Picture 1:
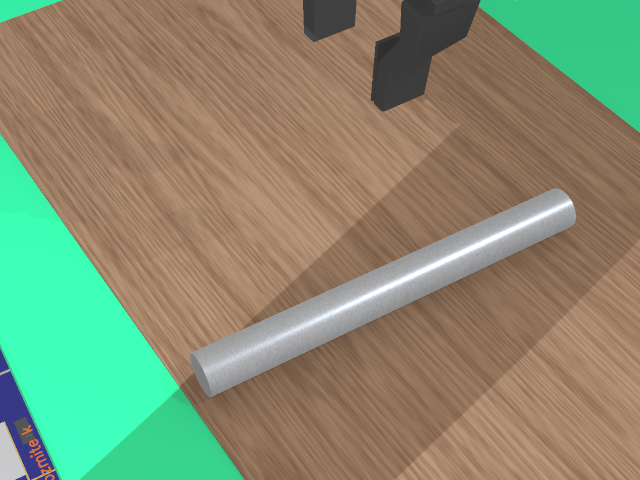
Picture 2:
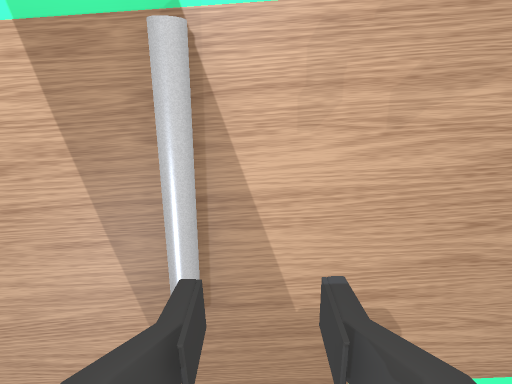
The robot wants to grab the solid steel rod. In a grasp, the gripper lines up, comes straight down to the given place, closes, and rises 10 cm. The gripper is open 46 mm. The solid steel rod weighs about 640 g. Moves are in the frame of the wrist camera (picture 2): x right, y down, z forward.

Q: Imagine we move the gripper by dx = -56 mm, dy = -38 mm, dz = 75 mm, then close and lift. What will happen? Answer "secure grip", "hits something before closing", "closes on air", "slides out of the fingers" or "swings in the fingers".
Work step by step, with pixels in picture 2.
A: Open fingertips: (136, 201) and (208, 200)
Their height above the table: 25 mm
Way in: clear.
Between the pads: nothing. They close 3 mm short of it.
Answer: closes on air

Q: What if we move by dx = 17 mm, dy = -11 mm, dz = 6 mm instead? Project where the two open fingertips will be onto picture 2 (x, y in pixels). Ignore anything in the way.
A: (247, 271) and (357, 268)

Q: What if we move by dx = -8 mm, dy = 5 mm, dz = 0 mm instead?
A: (184, 315) and (300, 313)

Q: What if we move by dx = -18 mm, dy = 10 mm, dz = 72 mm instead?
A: (194, 277) and (267, 276)

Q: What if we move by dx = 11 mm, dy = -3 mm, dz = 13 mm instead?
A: (234, 286) and (339, 284)
